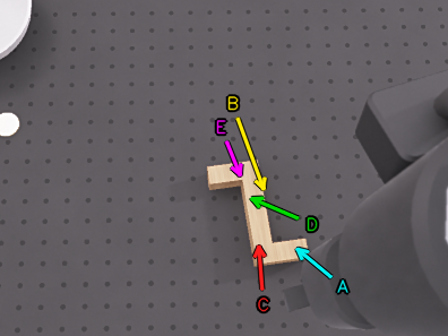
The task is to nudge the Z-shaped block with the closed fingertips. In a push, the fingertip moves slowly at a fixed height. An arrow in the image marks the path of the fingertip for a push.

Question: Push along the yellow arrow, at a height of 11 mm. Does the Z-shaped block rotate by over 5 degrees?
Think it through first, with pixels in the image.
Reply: The push goes from (237, 118) to (263, 188).
In the image, it goes mostly down.
The center of mass is at (255, 213).
The push's line passes right of the center of mass.
Pushing down, right of the center of mass, turns it clockwise.
Answer: Yes
